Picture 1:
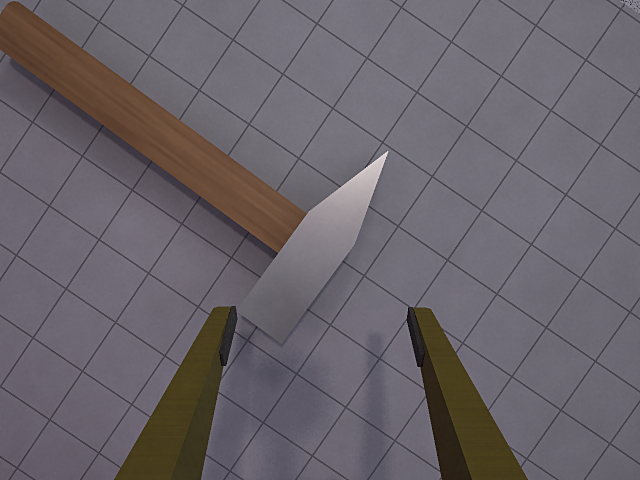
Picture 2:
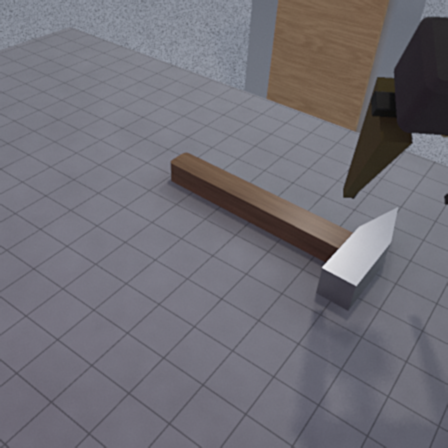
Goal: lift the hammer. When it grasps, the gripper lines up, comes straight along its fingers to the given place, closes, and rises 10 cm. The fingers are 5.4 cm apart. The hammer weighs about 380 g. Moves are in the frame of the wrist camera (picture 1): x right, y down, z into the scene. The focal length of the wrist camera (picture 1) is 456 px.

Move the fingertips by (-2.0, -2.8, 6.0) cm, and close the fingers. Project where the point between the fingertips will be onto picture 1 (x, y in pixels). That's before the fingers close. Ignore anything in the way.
(276, 228)

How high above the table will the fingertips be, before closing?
1.7 cm

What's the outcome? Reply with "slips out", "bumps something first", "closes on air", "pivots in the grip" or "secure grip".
bumps something first
